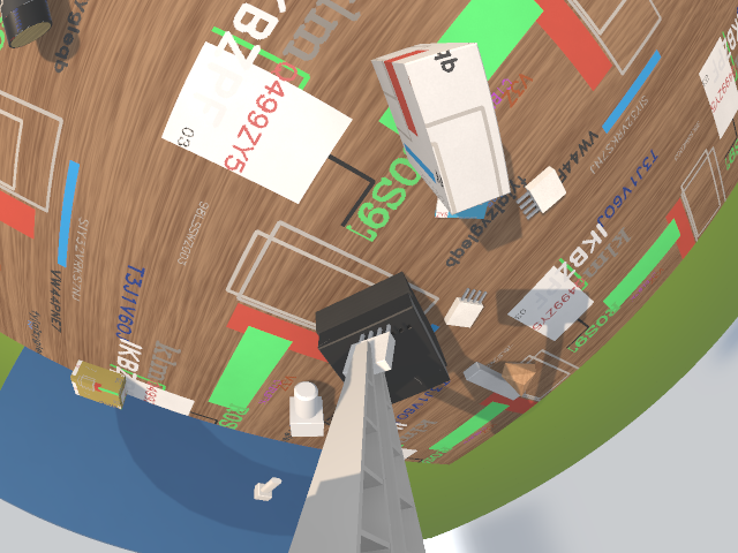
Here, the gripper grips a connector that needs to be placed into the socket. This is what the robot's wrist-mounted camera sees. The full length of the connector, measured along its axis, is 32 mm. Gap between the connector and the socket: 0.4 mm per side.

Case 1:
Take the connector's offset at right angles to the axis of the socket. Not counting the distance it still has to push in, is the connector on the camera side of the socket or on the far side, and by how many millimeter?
On the camera side, 14.3 mm.
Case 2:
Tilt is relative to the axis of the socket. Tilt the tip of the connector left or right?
Left
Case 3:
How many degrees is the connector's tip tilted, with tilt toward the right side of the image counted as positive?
12°
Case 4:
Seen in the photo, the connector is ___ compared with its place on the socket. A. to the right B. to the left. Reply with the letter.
B
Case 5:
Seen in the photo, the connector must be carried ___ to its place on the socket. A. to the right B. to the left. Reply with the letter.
A
